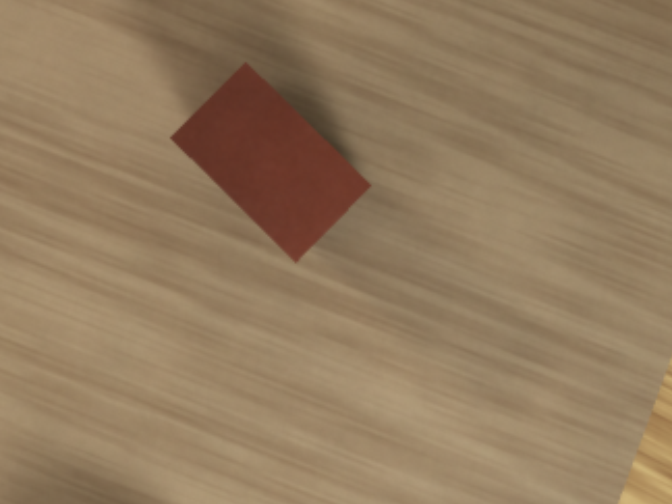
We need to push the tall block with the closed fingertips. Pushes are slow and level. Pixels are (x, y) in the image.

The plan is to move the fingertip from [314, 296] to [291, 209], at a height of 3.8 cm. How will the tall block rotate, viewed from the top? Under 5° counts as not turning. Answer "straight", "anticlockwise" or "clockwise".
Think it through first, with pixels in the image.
In the image, it goes mostly up.
The center of mass is at [279, 162].
The push's line passes through the center of mass.
Pushing up, through the center of mass, slides it with almost no turn.
Answer: straight
